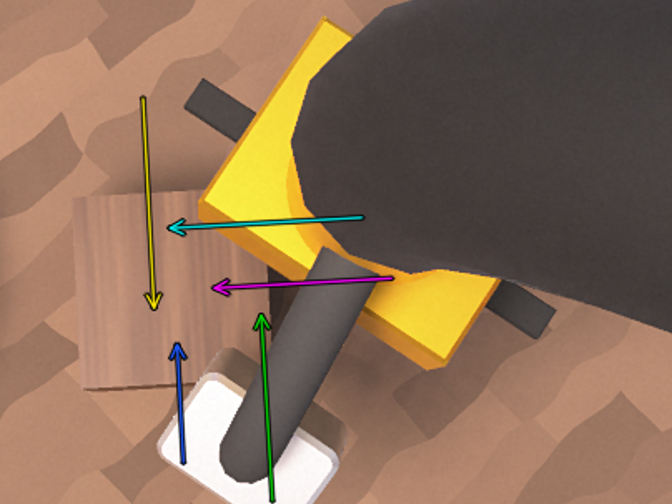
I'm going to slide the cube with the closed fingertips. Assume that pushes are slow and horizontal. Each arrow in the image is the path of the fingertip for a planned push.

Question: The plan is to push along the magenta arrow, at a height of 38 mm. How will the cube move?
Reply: It slides along with almost no turn.
